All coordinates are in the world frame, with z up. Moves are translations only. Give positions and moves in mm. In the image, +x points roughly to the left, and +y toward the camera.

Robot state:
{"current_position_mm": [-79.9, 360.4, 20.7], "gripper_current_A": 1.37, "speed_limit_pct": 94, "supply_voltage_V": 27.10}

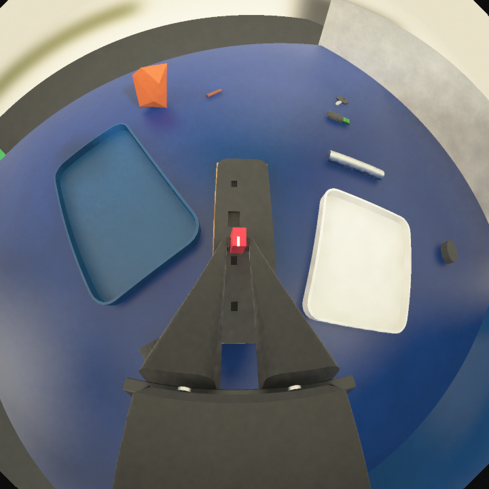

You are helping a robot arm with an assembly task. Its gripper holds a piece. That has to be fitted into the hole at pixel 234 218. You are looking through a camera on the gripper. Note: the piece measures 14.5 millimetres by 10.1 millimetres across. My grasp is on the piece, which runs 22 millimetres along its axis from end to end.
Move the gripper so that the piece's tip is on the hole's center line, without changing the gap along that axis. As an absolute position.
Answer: [-78.2, 335.2, 20.7]
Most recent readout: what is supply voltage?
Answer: 27.10 V
